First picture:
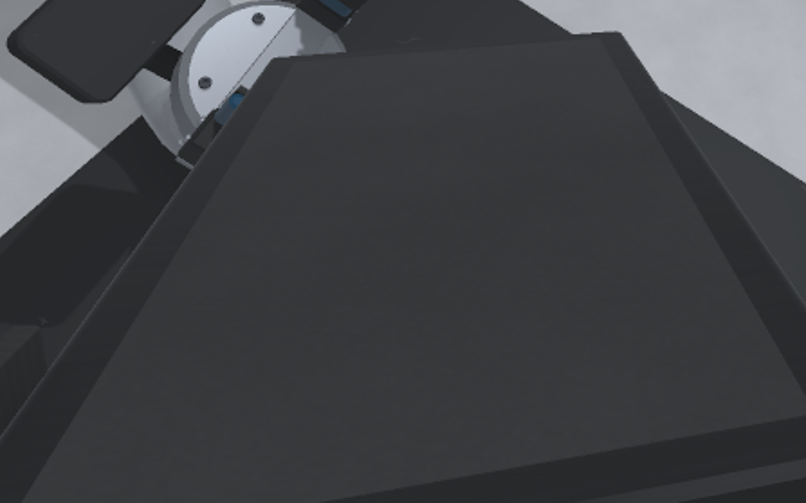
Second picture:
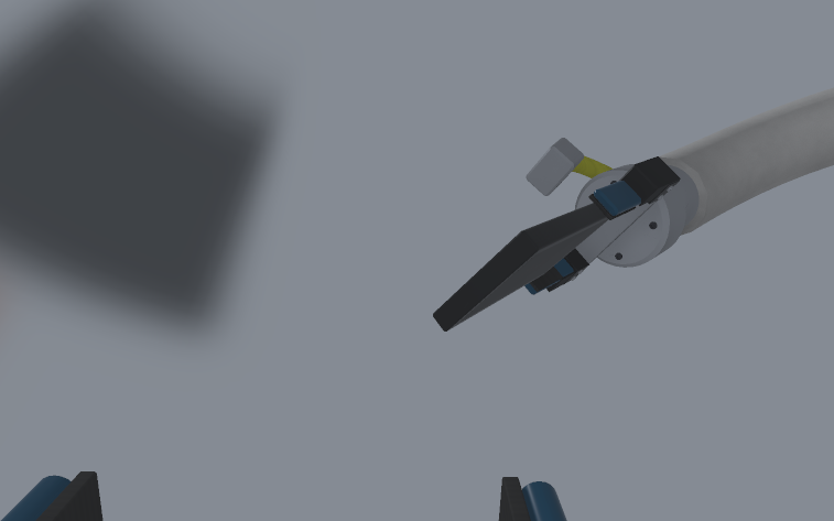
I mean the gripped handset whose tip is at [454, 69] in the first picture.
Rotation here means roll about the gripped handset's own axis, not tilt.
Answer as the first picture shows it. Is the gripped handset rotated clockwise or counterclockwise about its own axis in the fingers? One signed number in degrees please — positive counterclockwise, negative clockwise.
3.2
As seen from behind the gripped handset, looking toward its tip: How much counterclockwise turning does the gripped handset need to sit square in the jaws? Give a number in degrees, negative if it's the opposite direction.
-3.2
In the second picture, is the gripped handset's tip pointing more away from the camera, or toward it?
Toward
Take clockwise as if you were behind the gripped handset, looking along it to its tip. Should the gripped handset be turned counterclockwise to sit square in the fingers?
No
